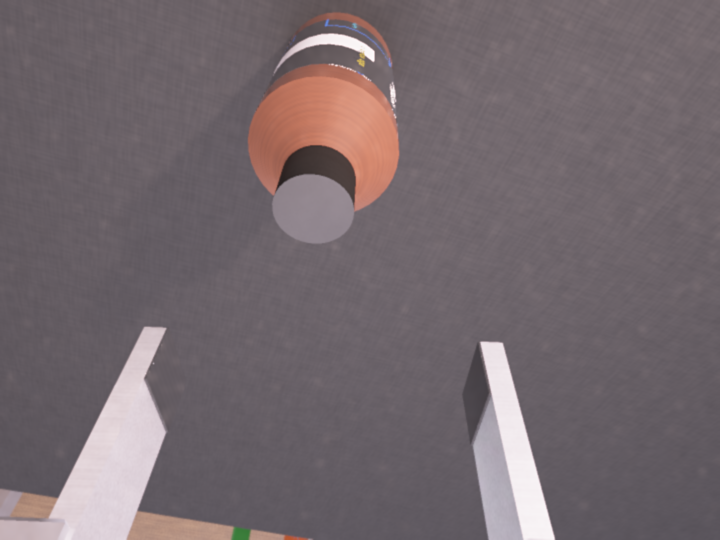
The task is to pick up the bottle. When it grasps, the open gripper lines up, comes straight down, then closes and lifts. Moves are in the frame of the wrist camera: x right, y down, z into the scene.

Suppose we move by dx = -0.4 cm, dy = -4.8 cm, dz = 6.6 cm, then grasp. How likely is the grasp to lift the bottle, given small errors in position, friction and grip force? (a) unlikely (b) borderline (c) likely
b

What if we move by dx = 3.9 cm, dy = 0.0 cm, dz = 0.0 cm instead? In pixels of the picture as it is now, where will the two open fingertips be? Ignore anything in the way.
(326, 356) and (616, 369)

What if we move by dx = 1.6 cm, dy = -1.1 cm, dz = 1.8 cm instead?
(252, 311) and (507, 322)

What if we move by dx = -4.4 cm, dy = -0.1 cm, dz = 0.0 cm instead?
(15, 351) and (306, 364)

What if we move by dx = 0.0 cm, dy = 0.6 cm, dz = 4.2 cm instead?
(223, 352) and (442, 362)

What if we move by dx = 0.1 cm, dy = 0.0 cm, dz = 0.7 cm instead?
(191, 351) and (466, 363)

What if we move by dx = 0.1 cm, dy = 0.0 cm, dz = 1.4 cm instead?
(198, 347) and (461, 359)

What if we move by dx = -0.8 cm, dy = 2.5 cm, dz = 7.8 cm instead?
(228, 382) and (409, 390)
